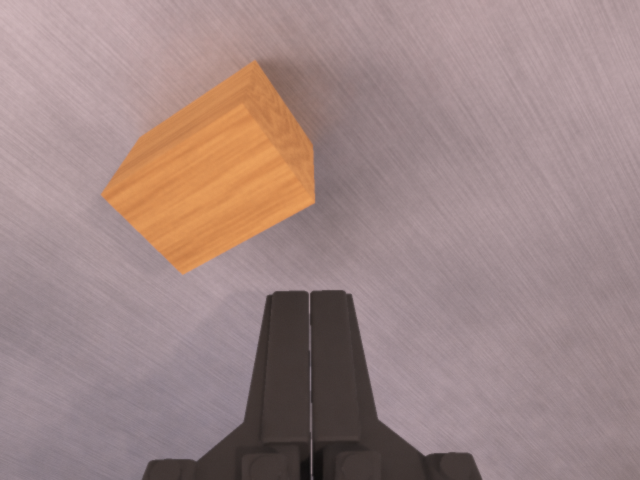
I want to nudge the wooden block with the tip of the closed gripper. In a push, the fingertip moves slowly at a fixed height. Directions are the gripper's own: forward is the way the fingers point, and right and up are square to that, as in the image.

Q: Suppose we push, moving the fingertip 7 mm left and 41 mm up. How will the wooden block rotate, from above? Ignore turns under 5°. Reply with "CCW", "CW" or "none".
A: CCW
